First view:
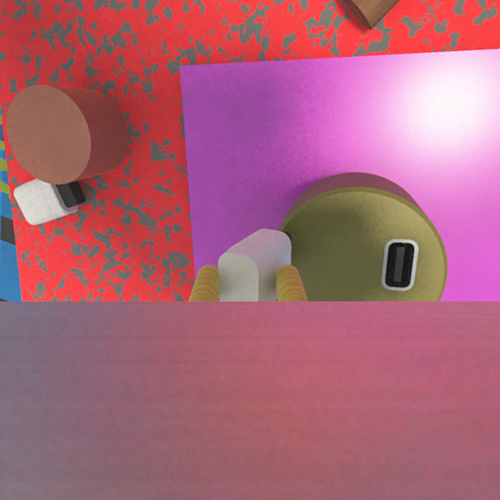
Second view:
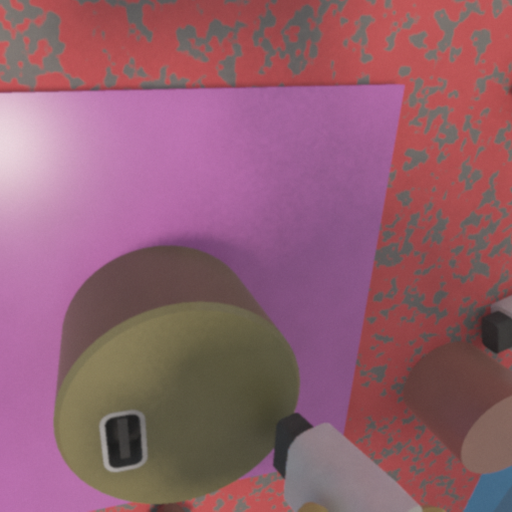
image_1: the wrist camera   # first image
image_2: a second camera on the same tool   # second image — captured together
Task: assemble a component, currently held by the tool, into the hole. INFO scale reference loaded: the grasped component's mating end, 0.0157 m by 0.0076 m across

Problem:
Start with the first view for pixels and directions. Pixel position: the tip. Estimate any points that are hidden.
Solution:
[281, 252]
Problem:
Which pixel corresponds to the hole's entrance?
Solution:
[399, 265]
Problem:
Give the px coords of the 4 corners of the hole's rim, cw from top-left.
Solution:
[388, 241], [415, 243], [409, 288], [384, 286]
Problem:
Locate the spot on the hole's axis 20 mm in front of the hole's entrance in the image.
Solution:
[408, 290]
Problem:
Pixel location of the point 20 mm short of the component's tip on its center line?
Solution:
[254, 273]
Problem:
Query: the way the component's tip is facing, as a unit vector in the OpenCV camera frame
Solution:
[0.48, -0.33, 0.82]
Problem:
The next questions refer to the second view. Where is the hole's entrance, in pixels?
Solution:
[124, 441]
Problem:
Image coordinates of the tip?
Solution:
[285, 439]
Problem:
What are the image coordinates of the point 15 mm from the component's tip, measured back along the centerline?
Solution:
[331, 487]
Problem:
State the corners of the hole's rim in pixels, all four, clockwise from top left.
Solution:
[103, 418], [139, 412], [143, 463], [109, 469]
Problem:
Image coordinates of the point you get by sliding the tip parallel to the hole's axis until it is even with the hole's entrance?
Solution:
[277, 425]
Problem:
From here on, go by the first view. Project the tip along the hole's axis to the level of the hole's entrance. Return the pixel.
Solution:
[283, 247]
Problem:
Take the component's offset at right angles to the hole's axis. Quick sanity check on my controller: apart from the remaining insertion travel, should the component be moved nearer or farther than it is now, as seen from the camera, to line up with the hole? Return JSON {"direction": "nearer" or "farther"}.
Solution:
{"direction": "farther"}
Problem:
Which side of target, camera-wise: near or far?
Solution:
Near.
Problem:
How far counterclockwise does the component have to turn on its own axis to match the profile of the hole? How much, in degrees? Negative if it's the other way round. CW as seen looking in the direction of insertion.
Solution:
1
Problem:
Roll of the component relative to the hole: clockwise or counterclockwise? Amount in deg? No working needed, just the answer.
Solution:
Clockwise, 1°
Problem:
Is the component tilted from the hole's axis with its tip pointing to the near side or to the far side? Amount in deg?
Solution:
Near side, 1°
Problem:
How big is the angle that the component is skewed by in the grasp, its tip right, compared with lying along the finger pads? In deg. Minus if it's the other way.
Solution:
29
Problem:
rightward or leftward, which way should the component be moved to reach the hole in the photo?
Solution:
rightward
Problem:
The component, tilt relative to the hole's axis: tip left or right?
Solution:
Right
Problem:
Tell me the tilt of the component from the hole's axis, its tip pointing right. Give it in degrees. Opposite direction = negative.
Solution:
15
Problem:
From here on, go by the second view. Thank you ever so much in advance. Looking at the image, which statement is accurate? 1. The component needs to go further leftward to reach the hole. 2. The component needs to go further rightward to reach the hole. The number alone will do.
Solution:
1
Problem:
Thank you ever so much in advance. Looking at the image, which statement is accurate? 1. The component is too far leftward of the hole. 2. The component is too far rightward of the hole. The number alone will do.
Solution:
2
